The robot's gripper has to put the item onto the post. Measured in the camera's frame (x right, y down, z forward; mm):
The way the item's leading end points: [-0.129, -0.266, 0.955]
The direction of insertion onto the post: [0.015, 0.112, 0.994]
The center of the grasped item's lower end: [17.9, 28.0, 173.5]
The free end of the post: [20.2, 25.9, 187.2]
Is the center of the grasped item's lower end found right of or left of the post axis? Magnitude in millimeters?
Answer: Left, 2 mm
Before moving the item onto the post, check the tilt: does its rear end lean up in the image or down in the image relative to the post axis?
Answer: Down
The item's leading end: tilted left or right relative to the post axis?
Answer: Left
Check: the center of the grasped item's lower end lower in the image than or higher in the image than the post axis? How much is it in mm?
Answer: Lower, 4 mm
